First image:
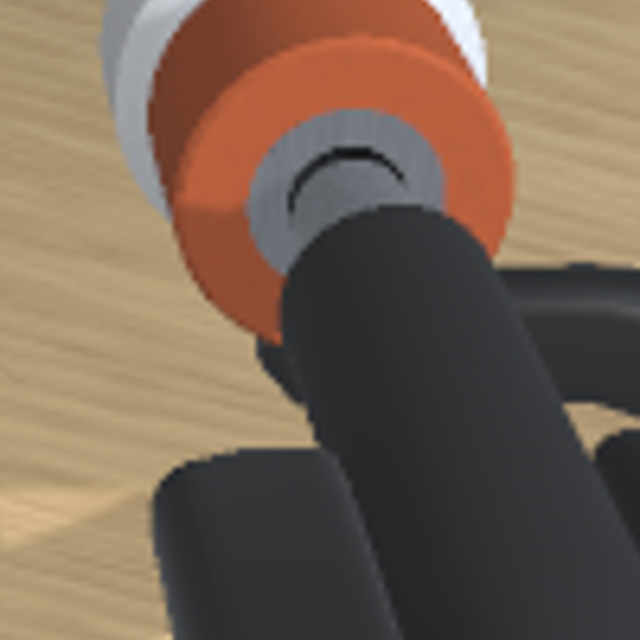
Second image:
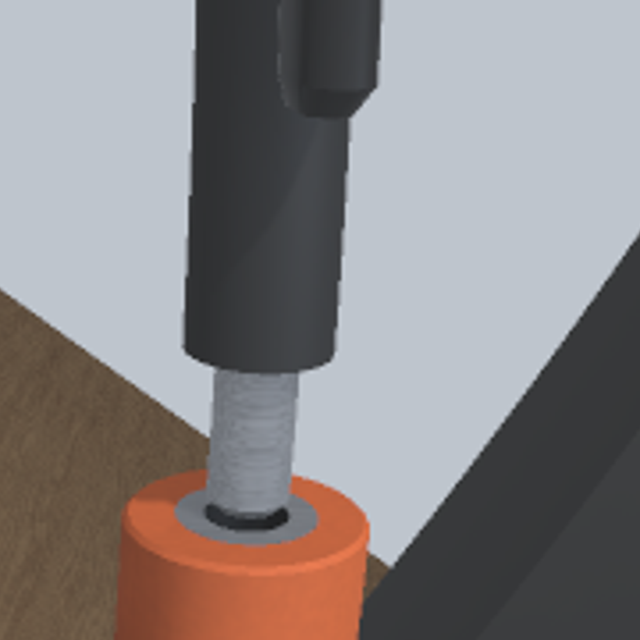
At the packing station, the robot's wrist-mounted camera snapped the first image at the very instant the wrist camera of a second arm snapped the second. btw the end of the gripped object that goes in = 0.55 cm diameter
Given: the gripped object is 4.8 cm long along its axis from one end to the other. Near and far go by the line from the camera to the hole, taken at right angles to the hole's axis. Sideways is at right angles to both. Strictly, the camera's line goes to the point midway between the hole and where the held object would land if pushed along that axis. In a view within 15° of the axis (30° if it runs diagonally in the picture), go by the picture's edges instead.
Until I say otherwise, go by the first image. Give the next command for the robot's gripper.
It's lined up and straight, so guide it straight in.
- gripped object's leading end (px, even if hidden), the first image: [347, 206]
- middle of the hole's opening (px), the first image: [347, 201]
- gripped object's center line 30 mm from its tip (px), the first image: [475, 517]
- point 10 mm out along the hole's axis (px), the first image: [384, 290]
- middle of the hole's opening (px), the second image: [246, 514]
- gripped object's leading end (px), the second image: [246, 506]
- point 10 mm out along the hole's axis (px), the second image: [257, 371]
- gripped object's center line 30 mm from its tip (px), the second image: [274, 52]
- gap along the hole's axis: 0.5 mm
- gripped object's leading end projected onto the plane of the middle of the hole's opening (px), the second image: [246, 513]
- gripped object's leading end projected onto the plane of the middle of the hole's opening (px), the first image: [345, 201]
